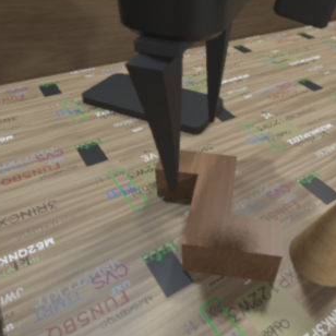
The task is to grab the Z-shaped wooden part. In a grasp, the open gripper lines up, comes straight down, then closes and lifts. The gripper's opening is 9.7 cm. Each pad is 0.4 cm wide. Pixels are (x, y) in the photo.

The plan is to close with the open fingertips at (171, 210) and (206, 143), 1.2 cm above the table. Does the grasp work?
Yes.
